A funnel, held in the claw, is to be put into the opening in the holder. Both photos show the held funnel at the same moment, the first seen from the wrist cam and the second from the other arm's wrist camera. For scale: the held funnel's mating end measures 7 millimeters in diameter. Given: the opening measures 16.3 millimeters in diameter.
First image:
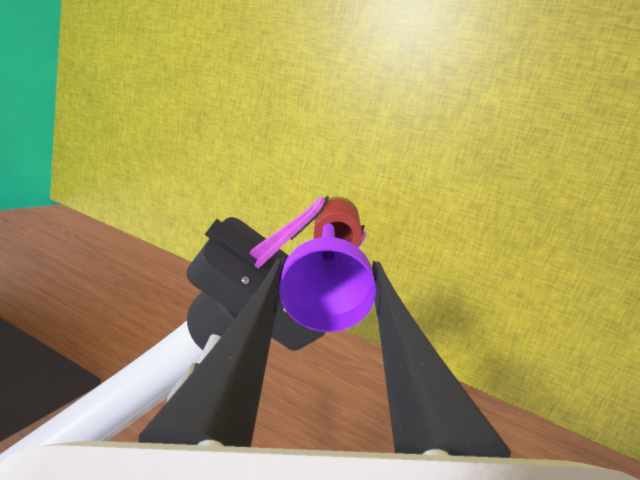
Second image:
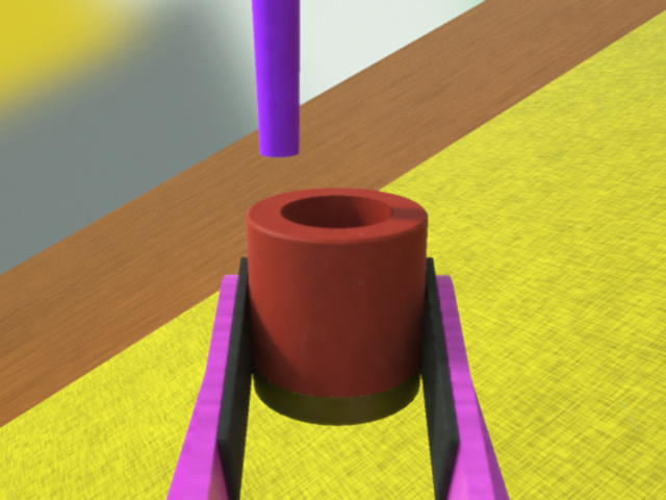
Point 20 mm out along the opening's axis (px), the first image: (338, 251)
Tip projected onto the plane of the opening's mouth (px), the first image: (328, 223)
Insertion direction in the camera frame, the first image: [0.03, -0.40, 0.92]
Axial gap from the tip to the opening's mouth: 7.9 mm
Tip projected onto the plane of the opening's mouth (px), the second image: (281, 206)
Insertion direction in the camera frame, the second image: [0.00, 0.94, 0.34]
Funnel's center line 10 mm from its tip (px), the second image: (278, 81)
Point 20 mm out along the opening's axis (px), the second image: (337, 67)
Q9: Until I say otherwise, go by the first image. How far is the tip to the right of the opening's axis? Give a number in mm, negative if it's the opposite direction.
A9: -4.8
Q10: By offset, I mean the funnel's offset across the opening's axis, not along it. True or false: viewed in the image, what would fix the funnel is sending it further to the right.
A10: True
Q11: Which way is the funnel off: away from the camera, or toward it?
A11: toward
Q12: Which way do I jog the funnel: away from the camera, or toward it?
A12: away
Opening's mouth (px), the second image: (337, 210)
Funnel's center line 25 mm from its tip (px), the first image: (328, 249)
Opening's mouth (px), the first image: (337, 235)
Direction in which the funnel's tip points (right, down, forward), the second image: [0.00, 0.94, 0.34]
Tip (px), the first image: (328, 228)
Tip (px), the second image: (279, 153)
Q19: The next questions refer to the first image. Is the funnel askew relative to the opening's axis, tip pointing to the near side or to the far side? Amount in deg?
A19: 0°
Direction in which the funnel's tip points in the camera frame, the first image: [0.03, -0.40, 0.92]
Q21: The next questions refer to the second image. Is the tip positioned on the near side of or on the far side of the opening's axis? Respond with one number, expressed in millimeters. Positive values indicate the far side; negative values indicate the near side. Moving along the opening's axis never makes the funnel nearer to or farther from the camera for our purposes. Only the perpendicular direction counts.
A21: 2.6
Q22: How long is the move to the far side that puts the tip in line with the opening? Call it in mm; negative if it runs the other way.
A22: -2.6
